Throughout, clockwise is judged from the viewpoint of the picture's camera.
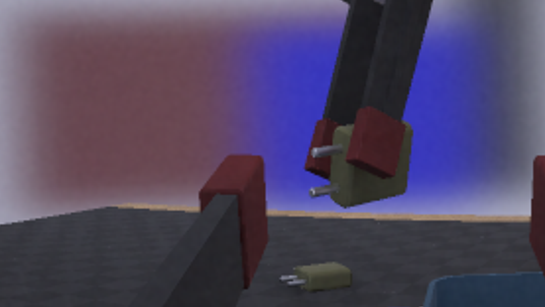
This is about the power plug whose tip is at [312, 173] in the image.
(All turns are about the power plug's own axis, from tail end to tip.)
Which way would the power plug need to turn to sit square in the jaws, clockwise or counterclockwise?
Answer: counterclockwise
